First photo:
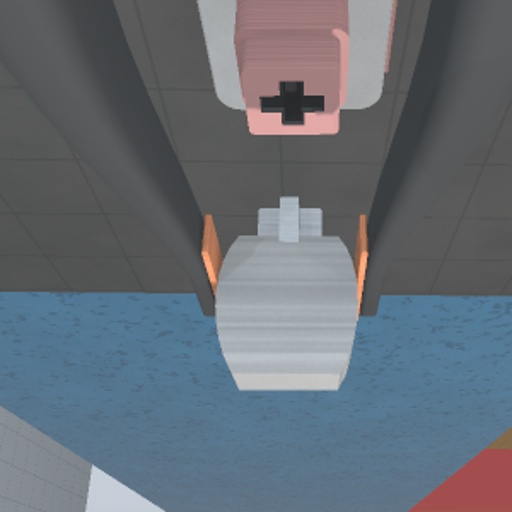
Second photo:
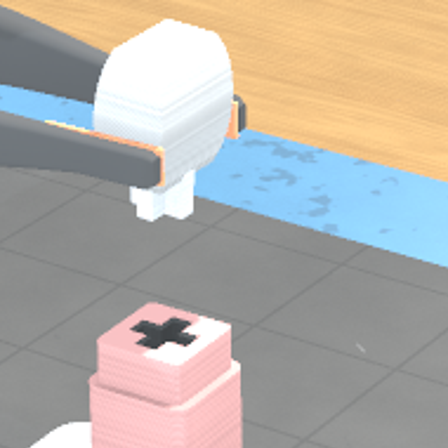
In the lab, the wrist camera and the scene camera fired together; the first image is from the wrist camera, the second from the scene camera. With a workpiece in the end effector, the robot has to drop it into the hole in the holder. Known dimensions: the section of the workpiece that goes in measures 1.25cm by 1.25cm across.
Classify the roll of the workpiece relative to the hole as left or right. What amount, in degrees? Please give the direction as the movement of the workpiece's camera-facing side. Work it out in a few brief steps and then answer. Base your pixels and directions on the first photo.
Across its tip, its midline runs from [261, 212] to [319, 212]
Matched to the hole, that would run from [261, 212] to [319, 212]
So it's rolled about 0°
=> 0°

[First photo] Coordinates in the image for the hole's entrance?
[292, 104]

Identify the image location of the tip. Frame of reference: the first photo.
[290, 212]

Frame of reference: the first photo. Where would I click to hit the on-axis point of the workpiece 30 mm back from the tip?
[287, 355]

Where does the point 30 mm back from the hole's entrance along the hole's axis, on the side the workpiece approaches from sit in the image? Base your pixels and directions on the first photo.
[290, 221]

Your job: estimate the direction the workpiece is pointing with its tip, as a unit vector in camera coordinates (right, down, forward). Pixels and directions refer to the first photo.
[0.00, -0.92, 0.38]

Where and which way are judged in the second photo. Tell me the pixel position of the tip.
[161, 208]

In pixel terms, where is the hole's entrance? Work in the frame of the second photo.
[164, 333]

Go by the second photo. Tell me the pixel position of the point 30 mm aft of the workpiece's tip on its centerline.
[164, 66]

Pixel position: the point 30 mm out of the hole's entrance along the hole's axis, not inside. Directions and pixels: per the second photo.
[161, 198]

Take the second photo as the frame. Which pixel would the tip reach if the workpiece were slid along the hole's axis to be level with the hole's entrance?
[164, 333]

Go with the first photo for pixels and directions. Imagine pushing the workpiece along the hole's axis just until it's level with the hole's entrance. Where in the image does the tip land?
[292, 104]
